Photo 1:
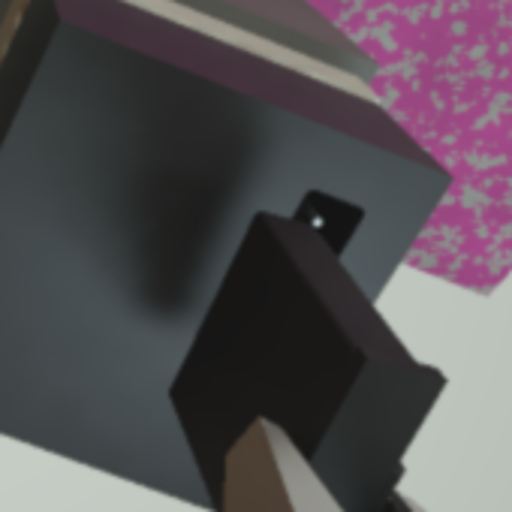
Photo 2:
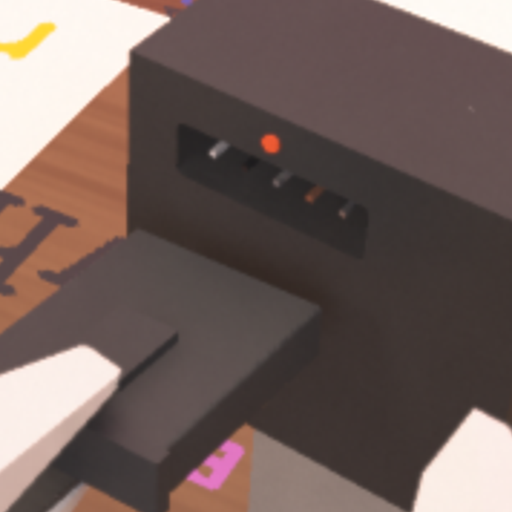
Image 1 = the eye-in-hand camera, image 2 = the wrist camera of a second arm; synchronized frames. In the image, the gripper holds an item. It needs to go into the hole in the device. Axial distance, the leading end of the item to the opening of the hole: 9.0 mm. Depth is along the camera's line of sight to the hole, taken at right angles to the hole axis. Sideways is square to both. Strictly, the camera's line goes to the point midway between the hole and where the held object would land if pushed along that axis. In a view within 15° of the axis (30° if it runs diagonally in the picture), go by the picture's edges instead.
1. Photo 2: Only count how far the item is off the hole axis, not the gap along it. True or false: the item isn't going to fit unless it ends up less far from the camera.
True

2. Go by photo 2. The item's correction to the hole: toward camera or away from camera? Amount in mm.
Toward camera, 6 mm.

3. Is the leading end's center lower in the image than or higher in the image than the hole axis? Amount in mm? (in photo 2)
Lower, 5 mm

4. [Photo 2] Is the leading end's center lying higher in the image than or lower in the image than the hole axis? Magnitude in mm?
Lower, 5 mm

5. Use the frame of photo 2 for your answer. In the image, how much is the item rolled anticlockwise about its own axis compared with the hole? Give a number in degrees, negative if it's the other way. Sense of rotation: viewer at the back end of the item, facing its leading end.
4

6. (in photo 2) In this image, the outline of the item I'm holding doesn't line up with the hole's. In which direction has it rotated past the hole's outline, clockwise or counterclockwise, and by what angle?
Counterclockwise, 4°.

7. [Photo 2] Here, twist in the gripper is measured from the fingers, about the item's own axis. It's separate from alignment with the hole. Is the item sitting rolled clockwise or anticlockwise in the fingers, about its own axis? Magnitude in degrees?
Anticlockwise, 14 deg

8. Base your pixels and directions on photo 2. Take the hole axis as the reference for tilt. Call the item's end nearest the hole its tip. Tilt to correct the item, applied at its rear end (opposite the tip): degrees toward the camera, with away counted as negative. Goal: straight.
-3°
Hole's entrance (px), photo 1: (284, 289)
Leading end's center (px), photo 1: (237, 312)
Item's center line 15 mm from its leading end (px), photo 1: (281, 391)
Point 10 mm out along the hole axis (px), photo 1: (308, 332)
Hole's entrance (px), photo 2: (268, 190)
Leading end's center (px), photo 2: (226, 290)
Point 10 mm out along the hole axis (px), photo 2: (215, 237)
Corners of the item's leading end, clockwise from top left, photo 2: (136, 226), (323, 305), (320, 357), (136, 275)
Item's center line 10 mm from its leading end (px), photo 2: (171, 336)
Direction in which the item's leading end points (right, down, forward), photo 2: [0.62, -0.43, 0.66]
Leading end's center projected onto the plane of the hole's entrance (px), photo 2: (273, 246)
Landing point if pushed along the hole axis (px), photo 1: (220, 274)
